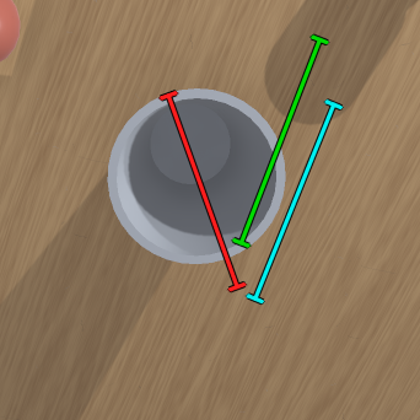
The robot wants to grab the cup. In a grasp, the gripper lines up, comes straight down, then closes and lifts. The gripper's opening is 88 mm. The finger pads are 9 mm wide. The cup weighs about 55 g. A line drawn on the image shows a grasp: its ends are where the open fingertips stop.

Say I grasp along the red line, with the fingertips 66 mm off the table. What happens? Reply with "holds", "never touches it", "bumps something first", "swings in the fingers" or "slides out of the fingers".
bumps something first
